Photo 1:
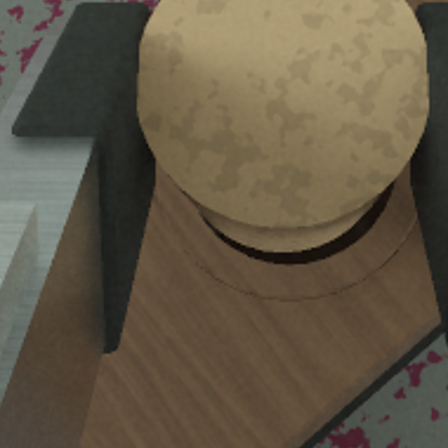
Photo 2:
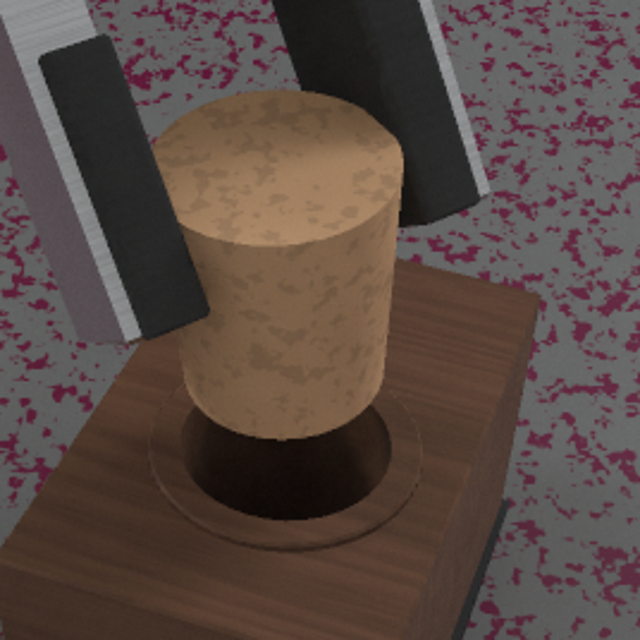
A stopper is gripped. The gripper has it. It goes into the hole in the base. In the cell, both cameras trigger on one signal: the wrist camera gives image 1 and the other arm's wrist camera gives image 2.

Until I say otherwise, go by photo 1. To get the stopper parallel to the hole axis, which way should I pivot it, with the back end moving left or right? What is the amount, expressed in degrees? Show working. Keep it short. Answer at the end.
Leading end at [283, 144]
30 mm back along its center line: [283, 80]
If it were straight, that would be at [259, 81]
The difference has a component of 23.2 px right
At about 10.03 px/mm, that's 23.2 / 10.03 = 2.3 mm
Its back end leans asin(2.3 / 30) = 4° that way, so its leading end points left
Answer: 4° left

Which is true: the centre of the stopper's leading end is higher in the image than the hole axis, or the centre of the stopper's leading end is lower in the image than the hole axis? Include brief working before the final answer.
Leading end at [283, 144], hole at [290, 154]
Gap along the axis ≈ 12.4 mm
Pushed straight in, it lands at [290, 164]
Its miss has a component of 10.2 px down in the image
Scale that way ≈ 7.55 px/mm
Offset = 10.2 / 7.55 = 1.4 mm
Answer: Lower

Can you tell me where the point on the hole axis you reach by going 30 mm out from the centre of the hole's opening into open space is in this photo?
[270, 98]

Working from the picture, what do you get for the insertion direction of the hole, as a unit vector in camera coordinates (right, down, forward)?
[0.08, 0.38, 0.92]

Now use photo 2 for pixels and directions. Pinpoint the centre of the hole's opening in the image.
[286, 443]

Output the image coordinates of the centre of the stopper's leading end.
[284, 367]

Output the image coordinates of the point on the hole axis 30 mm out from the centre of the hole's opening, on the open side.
[294, 262]

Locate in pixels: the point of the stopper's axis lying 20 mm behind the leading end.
[278, 244]

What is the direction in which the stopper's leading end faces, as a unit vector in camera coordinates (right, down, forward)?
[0.01, 0.66, 0.75]

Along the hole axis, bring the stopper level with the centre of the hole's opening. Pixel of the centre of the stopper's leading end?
[281, 436]

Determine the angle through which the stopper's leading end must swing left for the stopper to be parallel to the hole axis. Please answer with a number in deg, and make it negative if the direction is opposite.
4

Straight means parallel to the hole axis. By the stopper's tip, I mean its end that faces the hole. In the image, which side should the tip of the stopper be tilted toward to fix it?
Left

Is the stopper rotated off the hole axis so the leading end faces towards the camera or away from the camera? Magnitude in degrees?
2° away
